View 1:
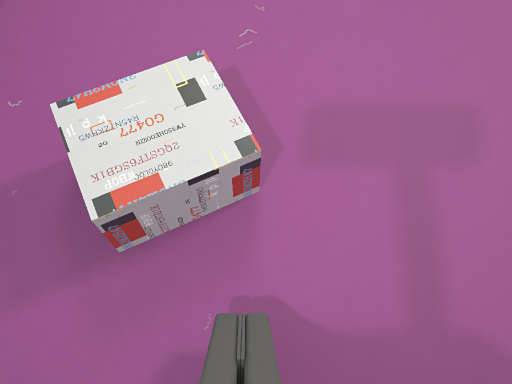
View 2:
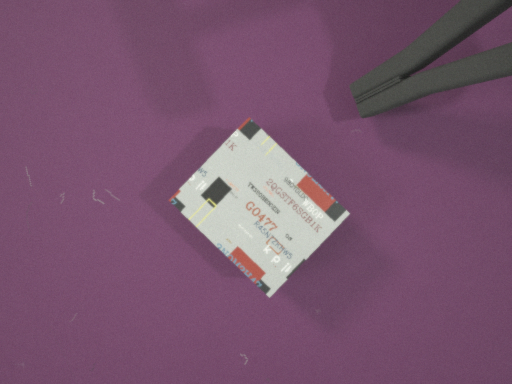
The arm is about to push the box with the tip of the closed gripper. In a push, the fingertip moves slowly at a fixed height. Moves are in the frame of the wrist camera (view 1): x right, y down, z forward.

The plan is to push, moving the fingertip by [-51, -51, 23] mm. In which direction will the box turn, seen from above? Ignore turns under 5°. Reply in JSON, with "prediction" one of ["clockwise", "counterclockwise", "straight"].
{"prediction": "clockwise"}

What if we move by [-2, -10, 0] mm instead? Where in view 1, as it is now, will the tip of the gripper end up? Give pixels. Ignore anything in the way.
[237, 300]

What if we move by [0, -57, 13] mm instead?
[243, 164]

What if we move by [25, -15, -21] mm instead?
[326, 303]
